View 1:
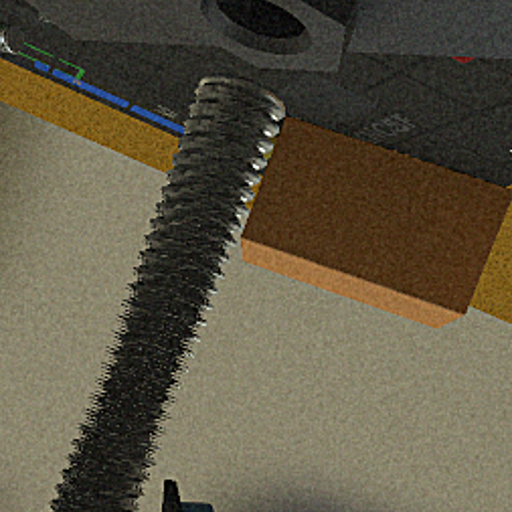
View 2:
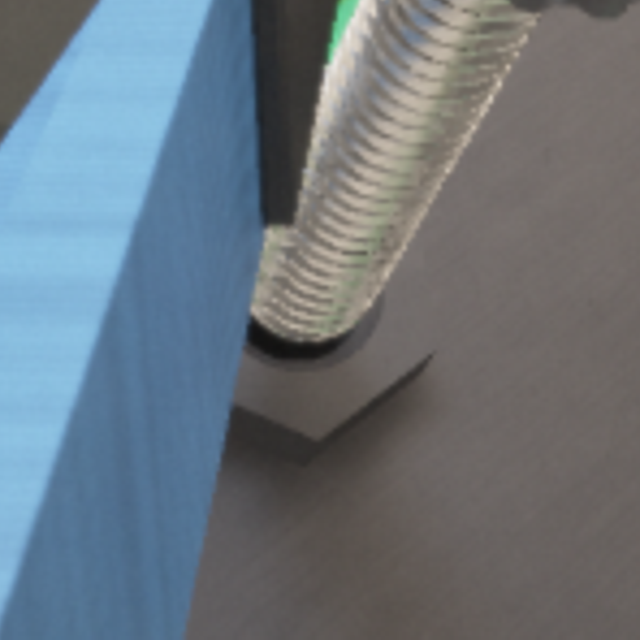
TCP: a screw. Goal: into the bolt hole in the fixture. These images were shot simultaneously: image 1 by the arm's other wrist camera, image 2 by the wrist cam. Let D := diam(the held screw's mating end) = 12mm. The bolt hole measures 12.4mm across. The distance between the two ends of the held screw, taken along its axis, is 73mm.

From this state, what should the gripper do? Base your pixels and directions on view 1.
Shift the screw 1.6 mm left and 3.7 mm farther from the camera. Then push it straight in.
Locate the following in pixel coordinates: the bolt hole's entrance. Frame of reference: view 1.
(255, 24)
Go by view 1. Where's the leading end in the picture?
(243, 93)
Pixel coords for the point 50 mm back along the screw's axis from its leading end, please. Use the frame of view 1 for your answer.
(110, 460)
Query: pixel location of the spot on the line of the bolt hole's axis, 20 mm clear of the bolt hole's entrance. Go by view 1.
(201, 172)
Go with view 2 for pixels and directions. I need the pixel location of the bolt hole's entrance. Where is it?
(300, 286)
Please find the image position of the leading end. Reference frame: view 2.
(306, 275)
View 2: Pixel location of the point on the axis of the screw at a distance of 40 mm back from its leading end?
(438, 26)
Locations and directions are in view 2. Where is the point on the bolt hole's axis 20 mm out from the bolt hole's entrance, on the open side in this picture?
(358, 180)
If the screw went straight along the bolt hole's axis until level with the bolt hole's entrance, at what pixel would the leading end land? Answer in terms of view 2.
(279, 325)
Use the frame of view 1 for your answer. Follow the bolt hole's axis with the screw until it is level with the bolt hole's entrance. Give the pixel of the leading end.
(271, 17)
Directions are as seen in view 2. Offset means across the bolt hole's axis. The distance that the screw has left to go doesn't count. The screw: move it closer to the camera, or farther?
Farther
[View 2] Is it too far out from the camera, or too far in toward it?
Too far in toward the camera, 4.0 mm.
